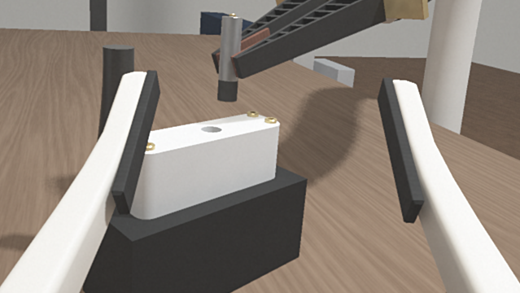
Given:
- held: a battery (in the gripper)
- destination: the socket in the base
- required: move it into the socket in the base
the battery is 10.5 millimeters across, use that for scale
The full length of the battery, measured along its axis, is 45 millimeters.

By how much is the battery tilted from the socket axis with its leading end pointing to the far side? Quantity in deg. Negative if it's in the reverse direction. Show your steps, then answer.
If it were straight, the battery would be seen about 76° from end-on
It's seen about 81° from end-on
Its tail end leans 81 - 76 = 5° to the far side, so its leading end points to the near side
Final answer: -5
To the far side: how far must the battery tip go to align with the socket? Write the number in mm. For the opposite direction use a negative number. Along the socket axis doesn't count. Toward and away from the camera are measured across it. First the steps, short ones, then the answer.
Leading end at [226, 100], socket at [211, 129]
Gap along the axis ≈ 12.4 mm
Pushed straight in, it lands at [225, 122]
Its miss has a component of 7.2 px to the far side
Scale that way ≈ 0.57 px/mm
Offset = 7.2 / 0.57 = 12.6 mm
Final answer: -12.6
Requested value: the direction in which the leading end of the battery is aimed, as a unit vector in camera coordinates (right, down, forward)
[-0.08, 0.98, 0.16]
